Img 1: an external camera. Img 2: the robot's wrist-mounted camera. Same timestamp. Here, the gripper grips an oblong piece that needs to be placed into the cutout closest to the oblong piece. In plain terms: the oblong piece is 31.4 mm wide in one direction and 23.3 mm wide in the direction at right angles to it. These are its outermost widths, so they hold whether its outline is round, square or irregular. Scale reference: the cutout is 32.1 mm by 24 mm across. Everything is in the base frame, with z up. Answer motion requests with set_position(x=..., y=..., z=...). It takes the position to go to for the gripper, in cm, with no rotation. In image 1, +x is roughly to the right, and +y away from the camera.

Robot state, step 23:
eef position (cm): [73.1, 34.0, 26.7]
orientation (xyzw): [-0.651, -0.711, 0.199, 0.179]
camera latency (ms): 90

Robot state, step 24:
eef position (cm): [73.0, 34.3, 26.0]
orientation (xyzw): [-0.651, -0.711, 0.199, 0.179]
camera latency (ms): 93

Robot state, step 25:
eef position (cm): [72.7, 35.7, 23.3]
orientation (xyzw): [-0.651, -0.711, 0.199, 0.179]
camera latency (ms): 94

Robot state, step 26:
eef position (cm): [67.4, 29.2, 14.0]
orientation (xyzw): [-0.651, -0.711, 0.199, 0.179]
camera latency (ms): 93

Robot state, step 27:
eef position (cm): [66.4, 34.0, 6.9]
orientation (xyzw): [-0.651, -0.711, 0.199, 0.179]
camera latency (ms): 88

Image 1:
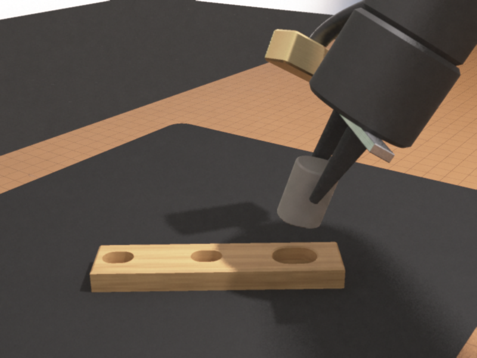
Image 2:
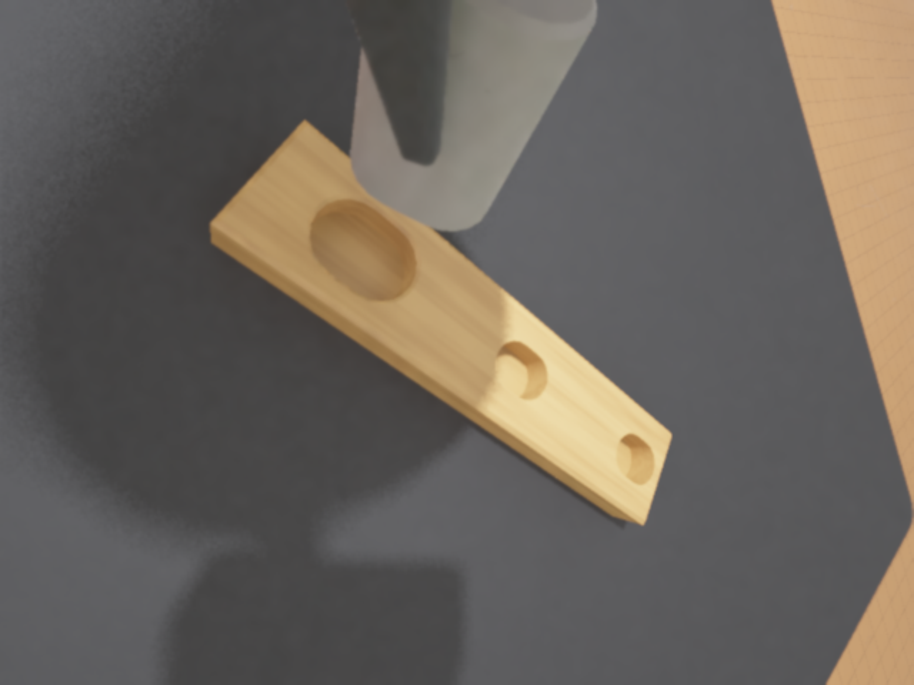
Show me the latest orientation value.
[-0.651, -0.711, 0.199, 0.179]
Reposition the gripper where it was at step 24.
set_position(x=73.0, y=34.3, z=26.0)
